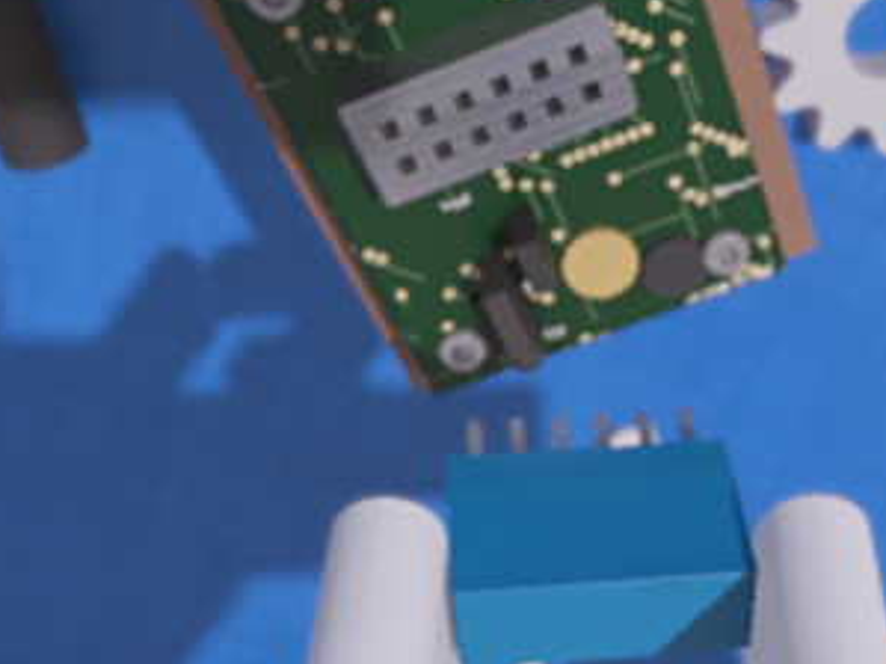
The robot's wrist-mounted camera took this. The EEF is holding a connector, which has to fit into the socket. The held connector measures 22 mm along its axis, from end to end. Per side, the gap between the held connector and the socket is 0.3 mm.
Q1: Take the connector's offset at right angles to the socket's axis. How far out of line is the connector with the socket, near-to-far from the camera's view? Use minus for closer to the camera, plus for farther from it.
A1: +19 mm
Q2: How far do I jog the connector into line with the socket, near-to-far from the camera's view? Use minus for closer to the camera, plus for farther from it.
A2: -19 mm
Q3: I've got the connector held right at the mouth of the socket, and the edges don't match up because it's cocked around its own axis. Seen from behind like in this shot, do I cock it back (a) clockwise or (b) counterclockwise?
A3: b
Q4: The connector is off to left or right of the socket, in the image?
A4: Right
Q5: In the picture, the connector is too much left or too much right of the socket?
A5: Too much right
